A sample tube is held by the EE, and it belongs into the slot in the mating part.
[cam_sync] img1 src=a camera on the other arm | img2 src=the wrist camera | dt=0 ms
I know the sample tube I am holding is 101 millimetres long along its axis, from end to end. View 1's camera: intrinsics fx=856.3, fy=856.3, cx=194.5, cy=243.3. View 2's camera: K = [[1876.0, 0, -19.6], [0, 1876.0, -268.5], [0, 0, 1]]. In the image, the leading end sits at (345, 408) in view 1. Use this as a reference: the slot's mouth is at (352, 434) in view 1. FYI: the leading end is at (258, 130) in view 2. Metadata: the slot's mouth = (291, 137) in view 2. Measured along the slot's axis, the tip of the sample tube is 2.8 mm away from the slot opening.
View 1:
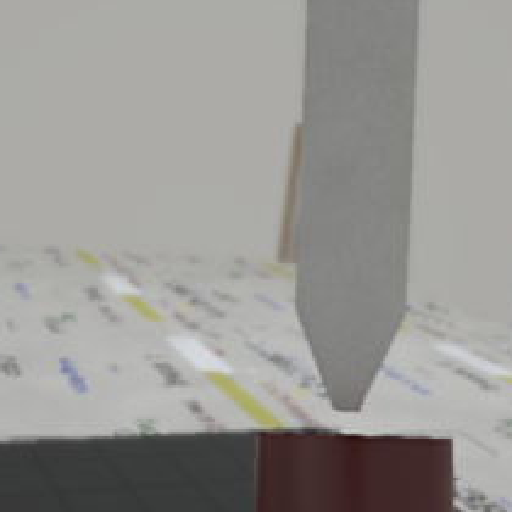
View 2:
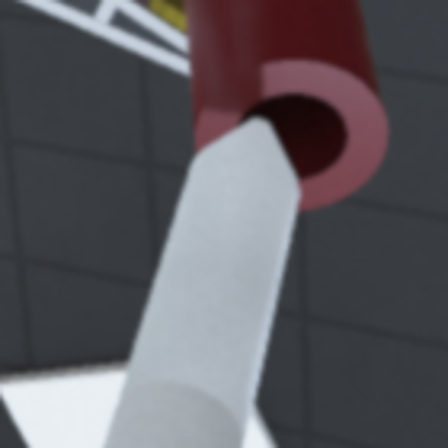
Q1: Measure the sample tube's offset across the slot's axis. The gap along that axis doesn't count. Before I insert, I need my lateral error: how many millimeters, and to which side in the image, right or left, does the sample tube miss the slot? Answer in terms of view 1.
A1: 1 mm, left

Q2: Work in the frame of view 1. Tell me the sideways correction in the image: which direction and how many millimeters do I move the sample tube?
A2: Right, 1 mm

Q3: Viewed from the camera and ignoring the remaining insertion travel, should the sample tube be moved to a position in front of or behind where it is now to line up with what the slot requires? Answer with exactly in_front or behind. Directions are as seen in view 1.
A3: behind

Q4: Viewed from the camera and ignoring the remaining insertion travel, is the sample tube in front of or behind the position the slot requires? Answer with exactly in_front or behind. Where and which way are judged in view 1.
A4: in_front

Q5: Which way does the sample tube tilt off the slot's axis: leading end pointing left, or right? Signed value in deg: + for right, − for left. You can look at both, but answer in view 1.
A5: -3

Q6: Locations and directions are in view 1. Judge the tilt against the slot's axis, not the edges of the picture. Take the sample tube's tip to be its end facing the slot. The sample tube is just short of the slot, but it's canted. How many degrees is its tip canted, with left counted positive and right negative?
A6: +3°

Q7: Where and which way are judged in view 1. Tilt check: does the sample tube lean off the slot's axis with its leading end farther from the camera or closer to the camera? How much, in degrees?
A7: 14° farther

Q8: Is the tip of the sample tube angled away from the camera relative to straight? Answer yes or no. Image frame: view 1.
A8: yes
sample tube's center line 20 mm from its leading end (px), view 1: (353, 230)
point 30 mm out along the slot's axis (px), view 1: (350, 187)
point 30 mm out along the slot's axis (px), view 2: (319, 327)
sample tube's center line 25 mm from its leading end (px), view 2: (222, 265)
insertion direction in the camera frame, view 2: [0.05, -0.46, 0.88]
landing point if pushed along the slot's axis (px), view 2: (256, 114)
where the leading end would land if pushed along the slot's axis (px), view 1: (345, 434)

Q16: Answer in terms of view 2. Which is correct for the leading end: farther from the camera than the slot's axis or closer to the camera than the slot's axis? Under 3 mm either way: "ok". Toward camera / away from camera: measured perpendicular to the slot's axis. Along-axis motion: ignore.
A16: closer

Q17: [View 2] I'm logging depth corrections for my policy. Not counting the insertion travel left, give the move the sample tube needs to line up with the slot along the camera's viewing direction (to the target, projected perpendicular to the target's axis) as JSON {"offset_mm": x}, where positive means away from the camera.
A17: {"offset_mm": 4}
